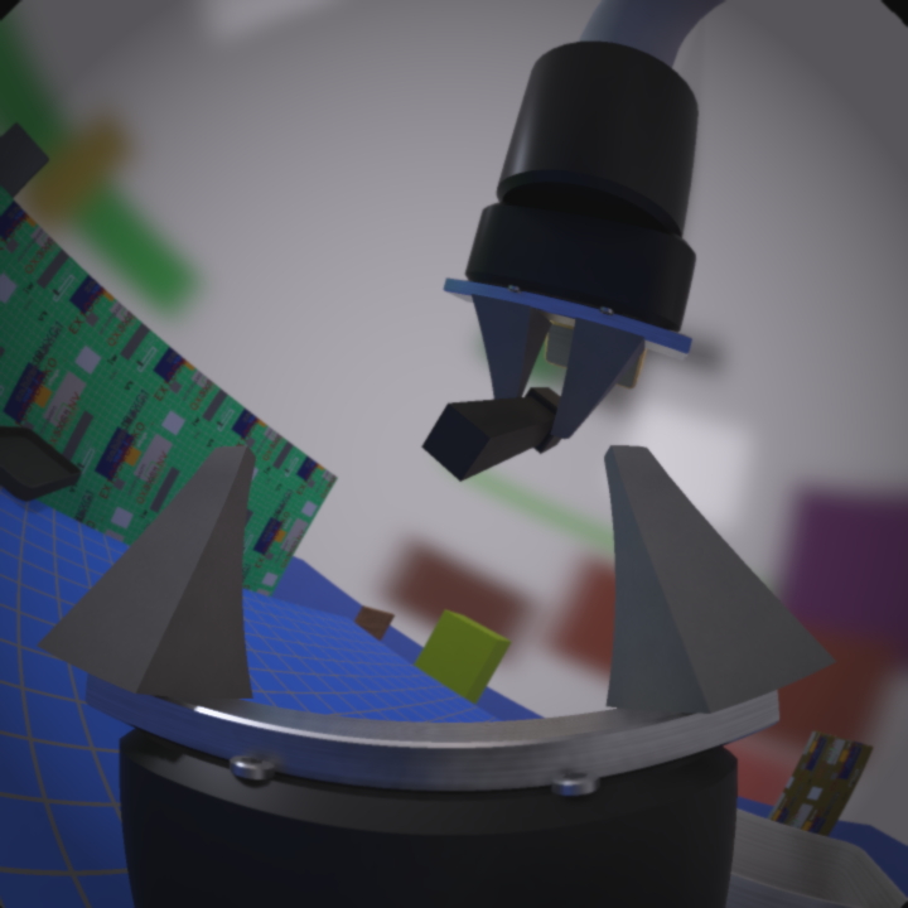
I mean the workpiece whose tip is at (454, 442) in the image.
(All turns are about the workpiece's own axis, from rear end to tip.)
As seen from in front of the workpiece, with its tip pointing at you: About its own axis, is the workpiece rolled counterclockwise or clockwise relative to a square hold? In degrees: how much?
clockwise, 19 degrees
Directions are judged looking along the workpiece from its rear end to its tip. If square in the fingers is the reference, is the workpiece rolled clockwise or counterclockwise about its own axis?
counterclockwise
